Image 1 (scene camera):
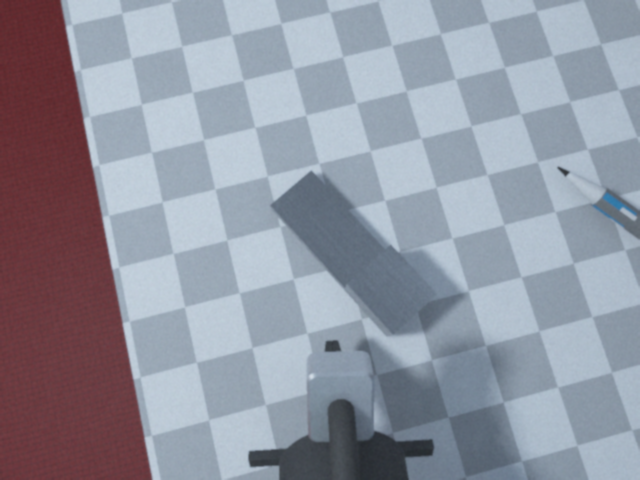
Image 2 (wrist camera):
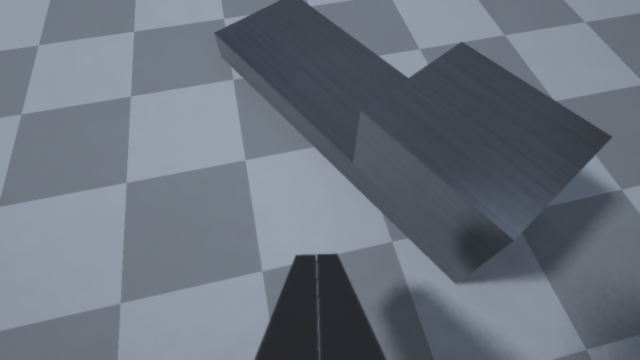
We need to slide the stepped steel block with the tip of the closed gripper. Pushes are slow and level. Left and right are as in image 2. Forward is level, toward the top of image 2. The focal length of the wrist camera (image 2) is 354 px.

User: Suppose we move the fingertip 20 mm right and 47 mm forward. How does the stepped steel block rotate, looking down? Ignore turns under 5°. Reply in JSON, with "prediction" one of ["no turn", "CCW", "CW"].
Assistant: {"prediction": "no turn"}

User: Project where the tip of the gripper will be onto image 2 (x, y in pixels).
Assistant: (388, 104)
